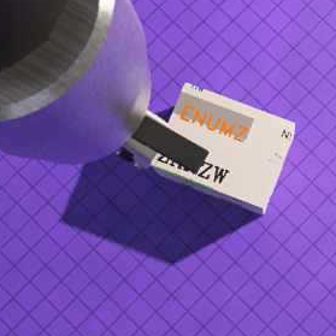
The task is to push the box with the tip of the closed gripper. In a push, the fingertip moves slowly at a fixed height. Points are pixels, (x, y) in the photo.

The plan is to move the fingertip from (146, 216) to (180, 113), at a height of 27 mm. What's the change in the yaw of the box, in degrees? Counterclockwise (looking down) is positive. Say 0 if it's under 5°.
-48
